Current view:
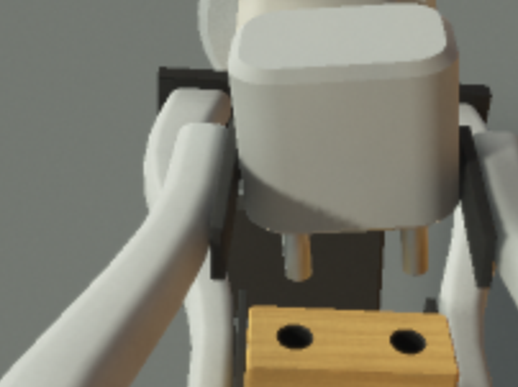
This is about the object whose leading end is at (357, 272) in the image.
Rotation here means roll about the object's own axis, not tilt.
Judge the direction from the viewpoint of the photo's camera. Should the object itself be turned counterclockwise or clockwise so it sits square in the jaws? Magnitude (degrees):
0.0°
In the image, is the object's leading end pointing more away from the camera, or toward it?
away
